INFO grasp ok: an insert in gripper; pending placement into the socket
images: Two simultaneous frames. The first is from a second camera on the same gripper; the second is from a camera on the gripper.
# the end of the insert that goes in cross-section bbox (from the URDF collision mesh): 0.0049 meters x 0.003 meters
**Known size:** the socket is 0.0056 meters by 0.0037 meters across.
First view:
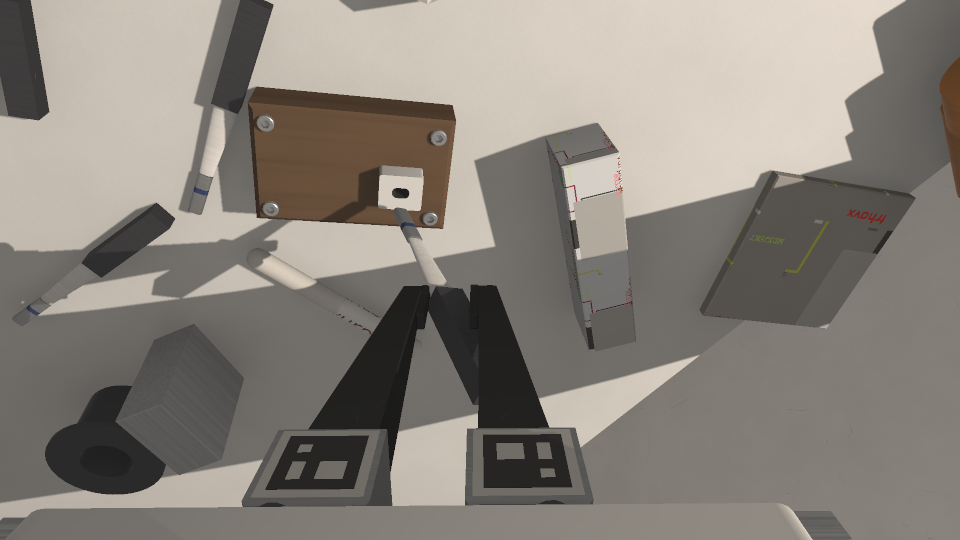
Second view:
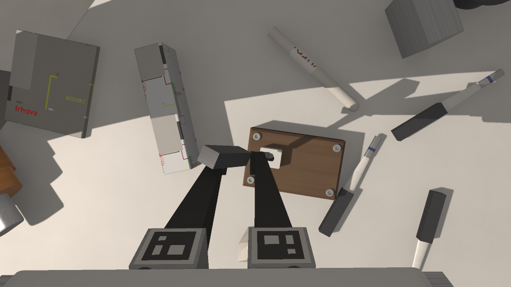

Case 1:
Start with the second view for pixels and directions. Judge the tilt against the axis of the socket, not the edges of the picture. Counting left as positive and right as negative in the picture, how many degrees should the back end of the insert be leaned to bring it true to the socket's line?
-15°

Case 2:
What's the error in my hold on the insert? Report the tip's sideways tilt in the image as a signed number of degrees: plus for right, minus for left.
15°

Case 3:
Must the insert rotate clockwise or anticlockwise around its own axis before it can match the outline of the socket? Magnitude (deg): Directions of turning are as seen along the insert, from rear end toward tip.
anticlockwise, 16°

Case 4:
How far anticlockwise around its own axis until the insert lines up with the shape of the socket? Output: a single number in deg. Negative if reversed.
16

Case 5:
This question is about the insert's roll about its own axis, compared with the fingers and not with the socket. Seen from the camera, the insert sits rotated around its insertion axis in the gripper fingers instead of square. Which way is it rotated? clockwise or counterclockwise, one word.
clockwise

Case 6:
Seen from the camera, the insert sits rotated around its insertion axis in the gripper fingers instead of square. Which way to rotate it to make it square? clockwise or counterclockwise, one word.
counterclockwise

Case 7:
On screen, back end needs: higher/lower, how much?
Lower, 6°

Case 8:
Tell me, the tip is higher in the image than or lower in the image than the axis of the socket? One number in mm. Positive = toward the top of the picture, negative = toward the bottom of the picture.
3.0

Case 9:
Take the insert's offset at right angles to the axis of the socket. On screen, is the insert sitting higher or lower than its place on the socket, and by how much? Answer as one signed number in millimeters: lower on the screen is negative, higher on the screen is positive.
+3.0 mm

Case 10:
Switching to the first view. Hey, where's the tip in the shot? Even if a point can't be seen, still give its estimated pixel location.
(400, 211)

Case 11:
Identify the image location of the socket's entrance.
(400, 193)

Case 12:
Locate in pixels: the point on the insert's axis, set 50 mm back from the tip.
(450, 310)

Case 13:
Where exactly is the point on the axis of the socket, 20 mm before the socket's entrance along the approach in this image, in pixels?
(401, 223)

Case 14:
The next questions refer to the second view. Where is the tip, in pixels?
(269, 155)

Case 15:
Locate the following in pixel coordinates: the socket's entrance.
(269, 158)

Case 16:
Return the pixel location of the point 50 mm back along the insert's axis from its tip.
(238, 156)

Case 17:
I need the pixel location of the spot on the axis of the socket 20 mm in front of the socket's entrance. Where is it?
(267, 162)

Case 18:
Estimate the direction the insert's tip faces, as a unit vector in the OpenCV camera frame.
[0.37, 0.02, 0.93]

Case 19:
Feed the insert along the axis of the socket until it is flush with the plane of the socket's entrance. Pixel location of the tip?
(270, 153)

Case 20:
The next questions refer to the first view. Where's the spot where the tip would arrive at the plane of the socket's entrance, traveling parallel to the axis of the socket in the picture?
(399, 201)

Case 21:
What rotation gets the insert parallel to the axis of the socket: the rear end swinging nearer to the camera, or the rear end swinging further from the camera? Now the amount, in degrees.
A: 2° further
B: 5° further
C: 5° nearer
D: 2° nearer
C

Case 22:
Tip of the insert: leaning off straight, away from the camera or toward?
Toward
